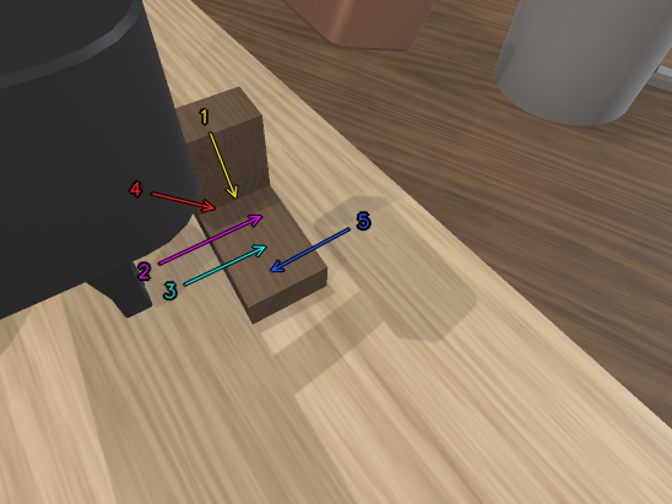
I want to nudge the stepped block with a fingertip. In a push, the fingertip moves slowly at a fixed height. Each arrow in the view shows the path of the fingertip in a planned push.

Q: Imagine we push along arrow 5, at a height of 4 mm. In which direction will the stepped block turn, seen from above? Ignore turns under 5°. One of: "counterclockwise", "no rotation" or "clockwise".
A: clockwise
